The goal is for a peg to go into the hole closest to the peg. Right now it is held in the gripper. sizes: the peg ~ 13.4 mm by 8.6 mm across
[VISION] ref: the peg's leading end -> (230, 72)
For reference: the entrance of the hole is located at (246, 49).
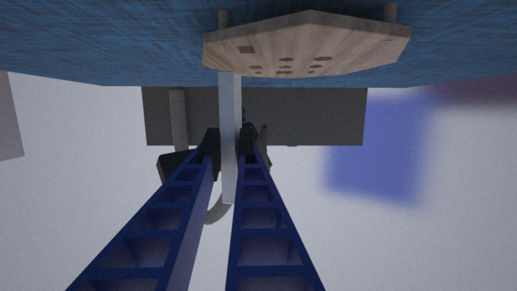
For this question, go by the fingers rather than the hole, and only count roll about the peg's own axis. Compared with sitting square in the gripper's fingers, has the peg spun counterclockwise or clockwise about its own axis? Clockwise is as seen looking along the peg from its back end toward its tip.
counterclockwise
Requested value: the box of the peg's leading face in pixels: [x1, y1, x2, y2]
[219, 70, 239, 75]
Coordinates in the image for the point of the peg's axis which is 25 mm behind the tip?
(231, 118)
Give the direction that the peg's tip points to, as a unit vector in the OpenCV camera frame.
[0.00, -0.99, -0.17]
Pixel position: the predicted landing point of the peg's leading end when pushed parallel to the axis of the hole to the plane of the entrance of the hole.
(229, 48)
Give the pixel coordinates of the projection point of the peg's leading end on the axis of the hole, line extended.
(246, 73)
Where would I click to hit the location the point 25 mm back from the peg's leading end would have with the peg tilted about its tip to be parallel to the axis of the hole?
(231, 118)
